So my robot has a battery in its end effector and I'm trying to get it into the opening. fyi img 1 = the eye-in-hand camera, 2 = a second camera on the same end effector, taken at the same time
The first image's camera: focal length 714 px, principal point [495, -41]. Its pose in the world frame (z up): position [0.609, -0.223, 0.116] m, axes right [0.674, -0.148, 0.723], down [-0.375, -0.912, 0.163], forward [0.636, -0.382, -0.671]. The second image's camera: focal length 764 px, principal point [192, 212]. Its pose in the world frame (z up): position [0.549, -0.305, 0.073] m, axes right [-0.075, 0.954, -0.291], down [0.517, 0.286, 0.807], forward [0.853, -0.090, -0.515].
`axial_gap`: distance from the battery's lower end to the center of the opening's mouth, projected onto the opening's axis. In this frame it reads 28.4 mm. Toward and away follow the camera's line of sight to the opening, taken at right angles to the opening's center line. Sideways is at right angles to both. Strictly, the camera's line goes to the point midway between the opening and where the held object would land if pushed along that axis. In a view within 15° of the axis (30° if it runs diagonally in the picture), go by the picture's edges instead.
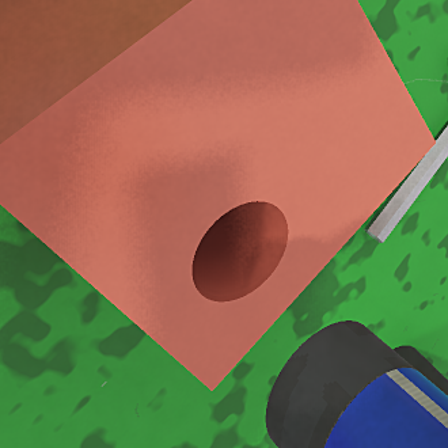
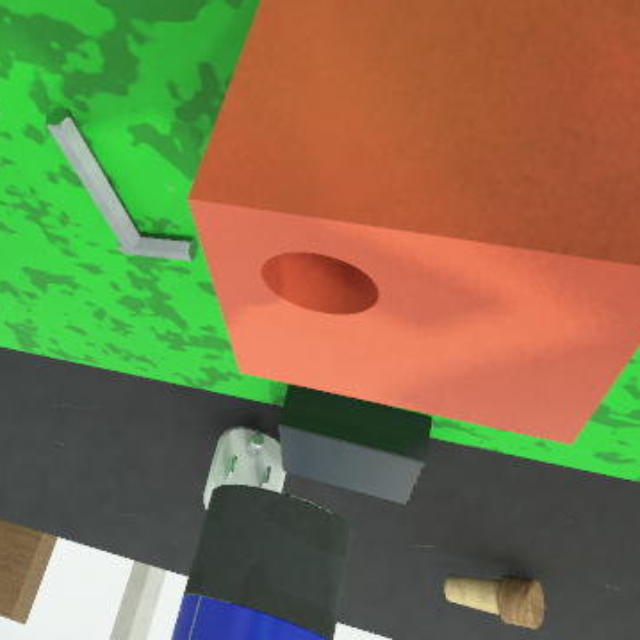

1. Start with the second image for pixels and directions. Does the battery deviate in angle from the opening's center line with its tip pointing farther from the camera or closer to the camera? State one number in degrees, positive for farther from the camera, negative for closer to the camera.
0
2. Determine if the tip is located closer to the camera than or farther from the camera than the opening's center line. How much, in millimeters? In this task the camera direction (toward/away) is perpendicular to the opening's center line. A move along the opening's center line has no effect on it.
closer, 5 mm
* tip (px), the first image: [321, 381]
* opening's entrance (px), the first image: [242, 251]
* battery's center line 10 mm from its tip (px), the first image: [375, 435]
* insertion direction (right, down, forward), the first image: [-0.72, -0.16, 0.67]
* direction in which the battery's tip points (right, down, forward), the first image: [-0.72, -0.16, 0.67]
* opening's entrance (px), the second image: [318, 285]
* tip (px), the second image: [281, 509]
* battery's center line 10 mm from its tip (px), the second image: [257, 616]
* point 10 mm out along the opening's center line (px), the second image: [301, 357]
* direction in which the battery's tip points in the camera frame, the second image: [0.29, -0.81, 0.51]
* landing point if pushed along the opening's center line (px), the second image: [336, 269]
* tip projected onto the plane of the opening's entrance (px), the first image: [208, 268]
